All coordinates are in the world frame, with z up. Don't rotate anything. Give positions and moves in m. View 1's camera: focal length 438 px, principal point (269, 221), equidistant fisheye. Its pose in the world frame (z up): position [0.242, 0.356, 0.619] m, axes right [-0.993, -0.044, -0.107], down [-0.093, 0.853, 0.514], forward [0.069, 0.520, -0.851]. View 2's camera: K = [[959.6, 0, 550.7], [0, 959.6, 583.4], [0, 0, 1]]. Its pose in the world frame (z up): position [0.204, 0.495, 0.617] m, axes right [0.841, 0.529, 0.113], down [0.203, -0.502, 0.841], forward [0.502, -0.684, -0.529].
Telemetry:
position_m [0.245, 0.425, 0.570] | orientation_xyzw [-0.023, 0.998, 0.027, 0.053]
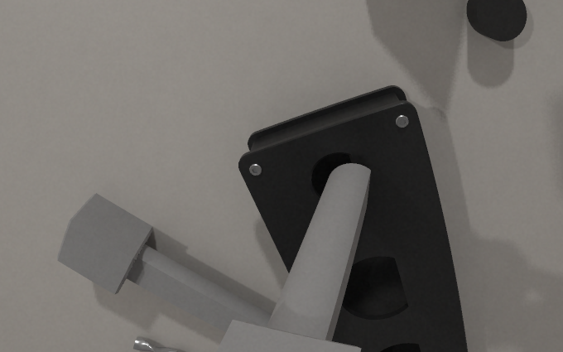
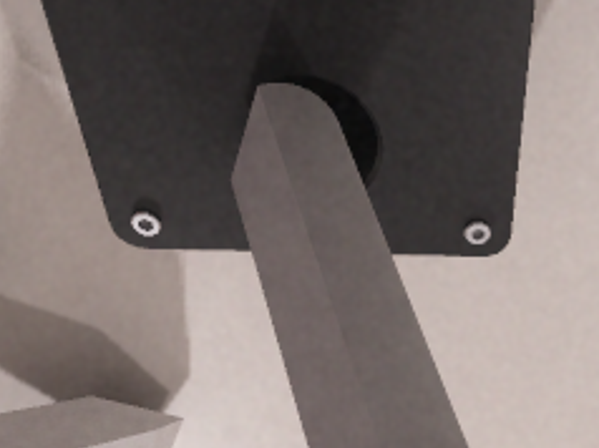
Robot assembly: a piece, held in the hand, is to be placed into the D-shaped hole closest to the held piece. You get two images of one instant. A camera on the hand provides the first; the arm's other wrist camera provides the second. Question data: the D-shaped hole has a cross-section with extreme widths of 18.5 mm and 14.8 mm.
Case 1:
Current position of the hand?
[0.245, 0.425, 0.570]
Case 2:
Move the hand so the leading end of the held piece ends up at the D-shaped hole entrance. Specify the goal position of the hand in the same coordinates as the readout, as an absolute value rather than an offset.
[0.249, 0.425, 0.567]
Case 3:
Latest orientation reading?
[-0.023, 0.998, 0.027, 0.053]
